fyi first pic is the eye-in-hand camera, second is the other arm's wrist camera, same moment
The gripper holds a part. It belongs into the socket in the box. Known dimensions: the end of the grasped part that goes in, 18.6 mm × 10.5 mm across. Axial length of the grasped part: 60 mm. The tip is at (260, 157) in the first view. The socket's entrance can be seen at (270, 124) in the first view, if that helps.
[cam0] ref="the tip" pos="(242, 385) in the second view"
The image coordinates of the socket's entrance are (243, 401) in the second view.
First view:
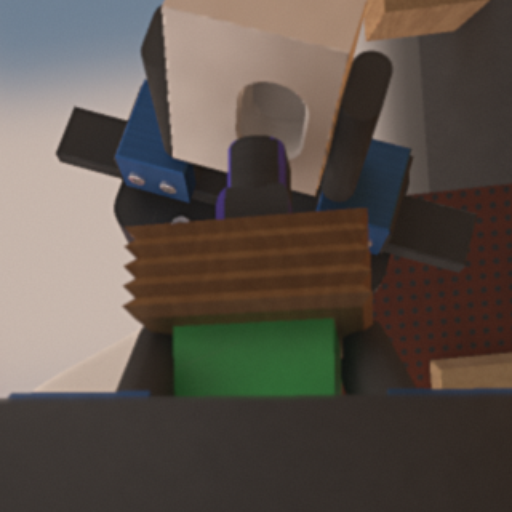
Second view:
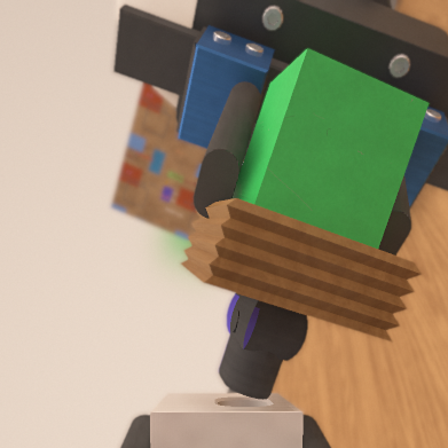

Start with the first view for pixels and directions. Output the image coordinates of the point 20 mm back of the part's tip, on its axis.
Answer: (262, 260)
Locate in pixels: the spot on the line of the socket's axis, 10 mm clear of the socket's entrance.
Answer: (255, 167)
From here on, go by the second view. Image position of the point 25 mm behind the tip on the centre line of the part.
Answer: (280, 274)
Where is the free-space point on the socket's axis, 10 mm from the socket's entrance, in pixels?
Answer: (243, 358)
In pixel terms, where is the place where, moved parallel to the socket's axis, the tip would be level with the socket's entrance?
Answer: (242, 403)
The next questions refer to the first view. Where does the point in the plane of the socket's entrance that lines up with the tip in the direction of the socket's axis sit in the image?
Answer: (266, 140)
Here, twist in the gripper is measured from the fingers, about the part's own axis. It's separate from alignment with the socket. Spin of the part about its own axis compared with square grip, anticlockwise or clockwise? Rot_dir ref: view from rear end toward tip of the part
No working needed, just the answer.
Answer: anticlockwise
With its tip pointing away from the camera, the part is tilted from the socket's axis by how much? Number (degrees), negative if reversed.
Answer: -7.3
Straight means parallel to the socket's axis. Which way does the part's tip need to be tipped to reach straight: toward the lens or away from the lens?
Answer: Away from the lens, by 7.3°.
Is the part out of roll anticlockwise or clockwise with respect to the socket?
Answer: anticlockwise
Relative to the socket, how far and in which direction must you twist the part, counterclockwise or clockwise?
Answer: Twist it 10.9° clockwise.
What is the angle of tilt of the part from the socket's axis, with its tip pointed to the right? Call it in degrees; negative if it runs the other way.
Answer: -18.8
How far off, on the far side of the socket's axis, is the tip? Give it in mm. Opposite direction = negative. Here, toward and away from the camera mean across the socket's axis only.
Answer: 5
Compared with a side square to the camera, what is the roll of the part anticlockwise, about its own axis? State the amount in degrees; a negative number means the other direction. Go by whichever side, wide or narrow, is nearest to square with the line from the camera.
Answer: 8.1
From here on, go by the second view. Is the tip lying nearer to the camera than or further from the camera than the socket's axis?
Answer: nearer
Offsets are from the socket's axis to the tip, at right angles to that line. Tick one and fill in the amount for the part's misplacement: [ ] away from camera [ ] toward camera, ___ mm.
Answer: Toward camera, 5 mm
